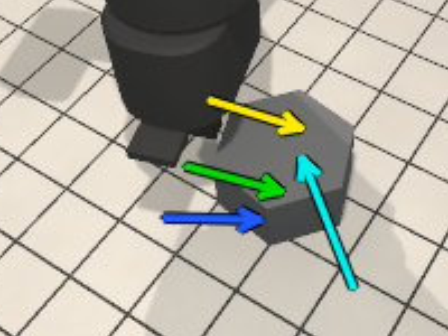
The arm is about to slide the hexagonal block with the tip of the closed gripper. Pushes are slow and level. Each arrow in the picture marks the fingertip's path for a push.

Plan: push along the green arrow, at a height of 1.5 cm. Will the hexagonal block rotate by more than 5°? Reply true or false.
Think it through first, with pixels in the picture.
The push goes from (186, 166) to (280, 191).
In the picture, it goes mostly right.
The center of mass is at (285, 165).
The push's line passes below the center of mass.
Pushing right, below the center of mass, turns it counterclockwise.
Answer: true
